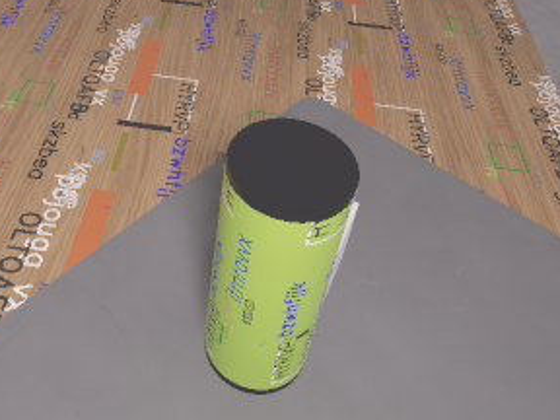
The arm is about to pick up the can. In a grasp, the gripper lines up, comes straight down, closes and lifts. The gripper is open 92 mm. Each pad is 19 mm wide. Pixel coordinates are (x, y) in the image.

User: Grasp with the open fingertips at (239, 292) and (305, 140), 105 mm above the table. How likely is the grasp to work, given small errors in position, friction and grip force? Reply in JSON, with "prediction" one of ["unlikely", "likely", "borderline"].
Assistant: {"prediction": "likely"}
